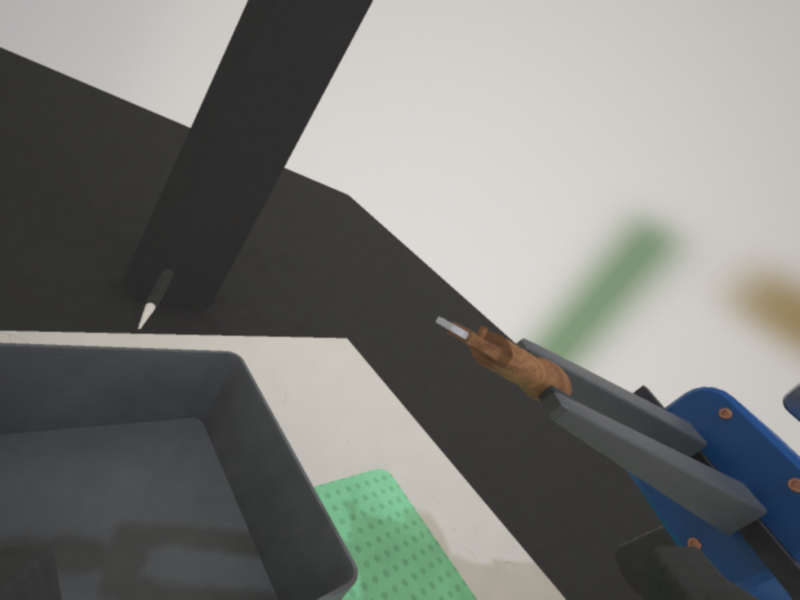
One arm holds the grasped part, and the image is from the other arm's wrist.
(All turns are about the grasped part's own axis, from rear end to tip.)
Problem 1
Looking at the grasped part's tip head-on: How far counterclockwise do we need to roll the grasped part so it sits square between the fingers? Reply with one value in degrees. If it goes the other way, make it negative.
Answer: -24.6
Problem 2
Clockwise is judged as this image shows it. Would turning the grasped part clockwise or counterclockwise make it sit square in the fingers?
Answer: clockwise
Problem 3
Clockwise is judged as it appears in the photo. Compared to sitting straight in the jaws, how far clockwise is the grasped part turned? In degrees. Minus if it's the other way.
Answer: -24.6
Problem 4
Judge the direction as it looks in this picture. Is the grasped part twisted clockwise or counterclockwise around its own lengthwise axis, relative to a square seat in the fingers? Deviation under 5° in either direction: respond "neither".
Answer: counterclockwise
